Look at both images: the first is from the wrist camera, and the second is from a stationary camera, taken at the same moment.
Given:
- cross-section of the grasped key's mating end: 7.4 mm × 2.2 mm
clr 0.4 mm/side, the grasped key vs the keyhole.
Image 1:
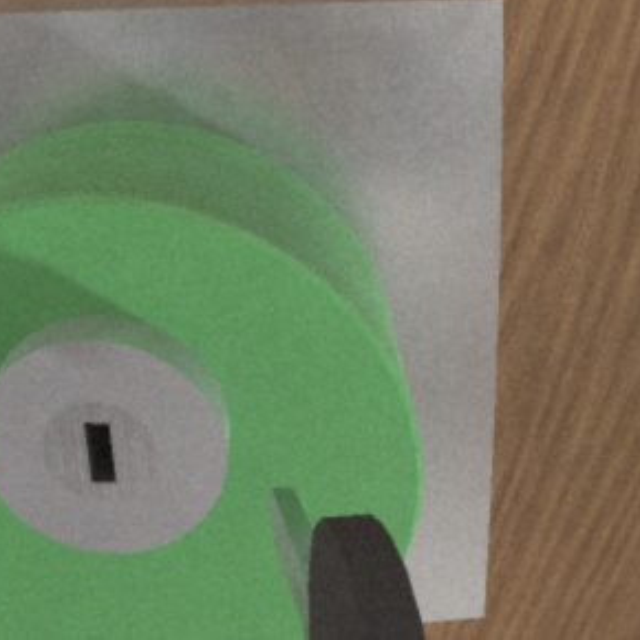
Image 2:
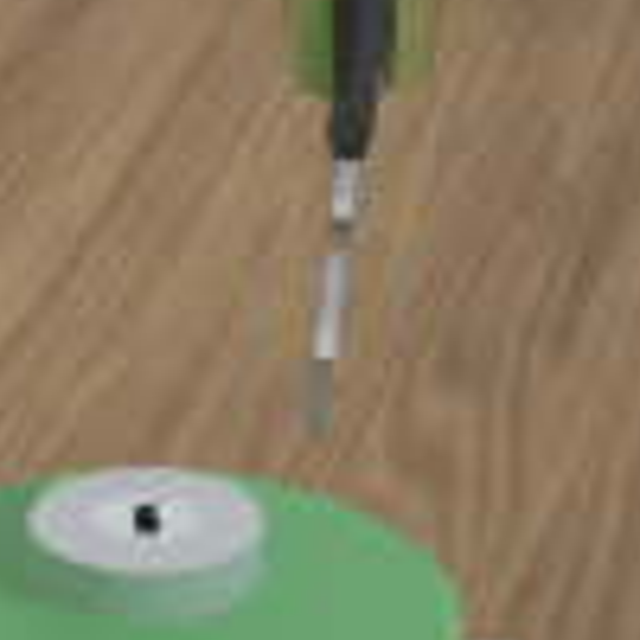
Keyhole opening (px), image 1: [100, 453]
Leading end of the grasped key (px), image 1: [280, 512]
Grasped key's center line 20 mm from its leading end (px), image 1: [306, 580]
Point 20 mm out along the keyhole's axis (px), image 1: [72, 554]
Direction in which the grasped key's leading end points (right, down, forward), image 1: [-0.15, 0.12, 0.98]
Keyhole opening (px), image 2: [146, 519]
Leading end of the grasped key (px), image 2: [313, 435]
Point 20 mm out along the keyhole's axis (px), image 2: [147, 370]
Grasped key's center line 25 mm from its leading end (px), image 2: [337, 230]
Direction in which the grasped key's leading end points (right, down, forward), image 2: [-0.10, 0.96, 0.26]
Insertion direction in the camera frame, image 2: [0.00, 0.85, 0.52]
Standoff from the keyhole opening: 11.4 mm
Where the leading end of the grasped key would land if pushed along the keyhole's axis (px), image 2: [311, 518]
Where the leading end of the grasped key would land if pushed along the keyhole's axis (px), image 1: [279, 457]
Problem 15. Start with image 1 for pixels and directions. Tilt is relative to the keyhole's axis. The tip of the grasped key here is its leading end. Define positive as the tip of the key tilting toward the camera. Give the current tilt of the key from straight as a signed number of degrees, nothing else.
-17
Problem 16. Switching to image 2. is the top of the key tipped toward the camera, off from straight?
no
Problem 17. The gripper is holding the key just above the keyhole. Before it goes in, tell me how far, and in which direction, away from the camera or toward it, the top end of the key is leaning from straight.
17 degrees, away from the camera
